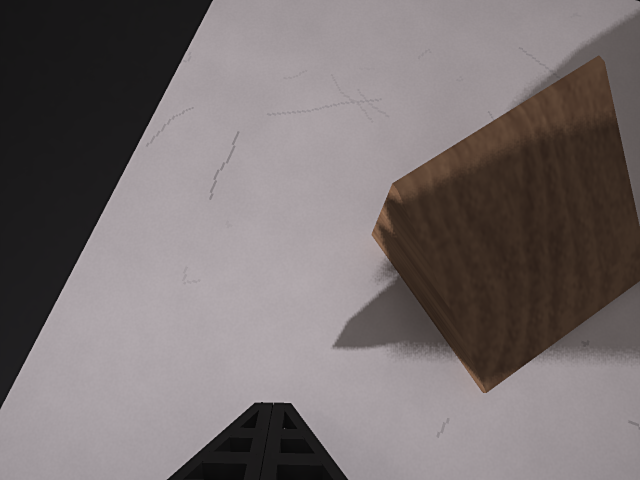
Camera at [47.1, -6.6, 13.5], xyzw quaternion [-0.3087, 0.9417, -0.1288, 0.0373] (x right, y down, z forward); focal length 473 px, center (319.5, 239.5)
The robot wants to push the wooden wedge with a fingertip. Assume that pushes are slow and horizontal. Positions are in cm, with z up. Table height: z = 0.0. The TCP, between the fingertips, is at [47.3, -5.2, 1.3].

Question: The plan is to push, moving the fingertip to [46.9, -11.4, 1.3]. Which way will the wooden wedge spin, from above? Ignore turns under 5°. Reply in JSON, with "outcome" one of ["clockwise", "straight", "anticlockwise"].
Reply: {"outcome": "clockwise"}
